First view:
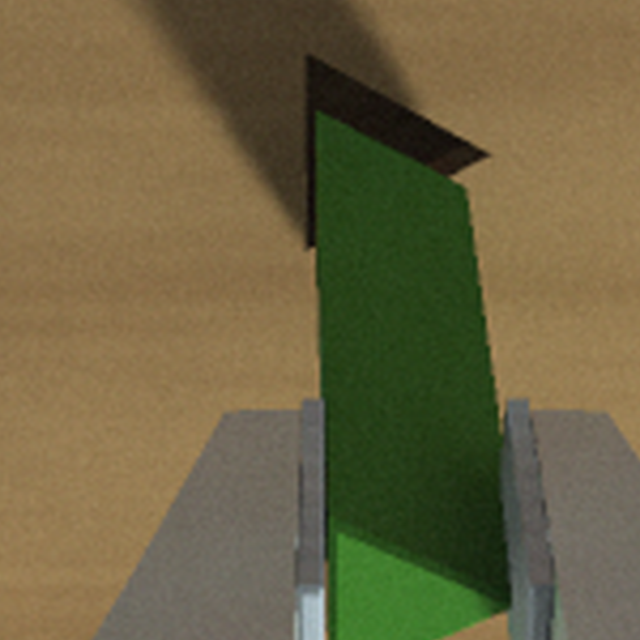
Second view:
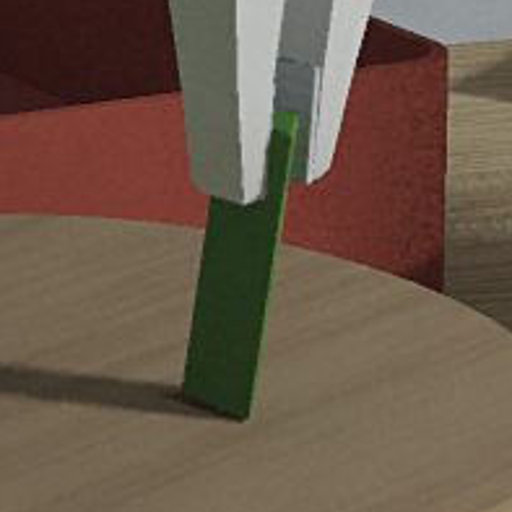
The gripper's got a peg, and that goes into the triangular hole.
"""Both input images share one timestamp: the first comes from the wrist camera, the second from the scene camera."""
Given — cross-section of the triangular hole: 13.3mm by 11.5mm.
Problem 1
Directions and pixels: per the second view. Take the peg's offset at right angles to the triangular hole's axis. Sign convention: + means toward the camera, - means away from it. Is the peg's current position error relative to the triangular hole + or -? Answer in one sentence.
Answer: The error is +.
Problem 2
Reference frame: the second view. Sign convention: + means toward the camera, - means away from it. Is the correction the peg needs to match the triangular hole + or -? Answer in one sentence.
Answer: The correction is -.
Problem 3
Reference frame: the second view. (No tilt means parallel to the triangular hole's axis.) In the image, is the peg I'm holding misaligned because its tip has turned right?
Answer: No
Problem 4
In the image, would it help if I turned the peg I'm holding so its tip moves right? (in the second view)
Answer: Yes
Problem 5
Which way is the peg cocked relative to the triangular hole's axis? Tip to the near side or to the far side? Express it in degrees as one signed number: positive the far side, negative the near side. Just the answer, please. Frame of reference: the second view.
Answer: +1
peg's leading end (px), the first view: (365, 185)
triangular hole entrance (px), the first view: (367, 154)
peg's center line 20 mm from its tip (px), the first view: (378, 371)
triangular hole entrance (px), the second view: (216, 401)
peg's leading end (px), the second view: (228, 403)
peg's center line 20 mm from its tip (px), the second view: (250, 259)
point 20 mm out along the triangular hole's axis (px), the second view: (227, 256)
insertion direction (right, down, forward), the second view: [-0.03, 0.97, 0.25]
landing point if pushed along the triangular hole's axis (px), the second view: (228, 406)
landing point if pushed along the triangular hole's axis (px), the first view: (365, 182)
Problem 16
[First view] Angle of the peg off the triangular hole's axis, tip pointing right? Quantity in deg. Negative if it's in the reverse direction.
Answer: -1
